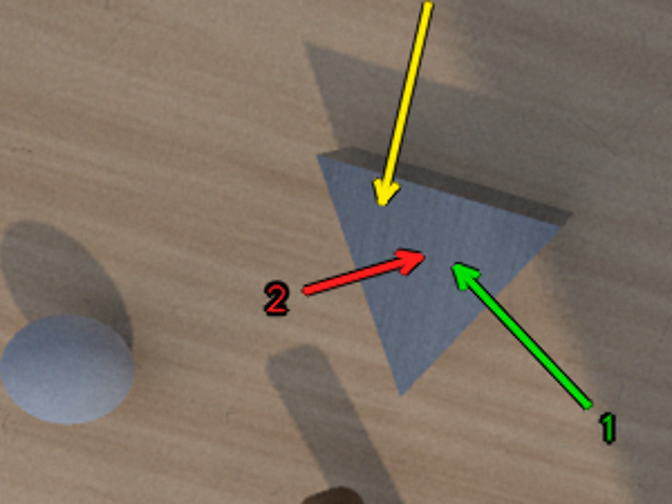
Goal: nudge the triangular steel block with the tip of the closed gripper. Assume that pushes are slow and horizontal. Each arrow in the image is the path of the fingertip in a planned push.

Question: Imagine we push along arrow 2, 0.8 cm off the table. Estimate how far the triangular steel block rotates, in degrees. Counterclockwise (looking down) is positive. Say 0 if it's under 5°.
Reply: 0
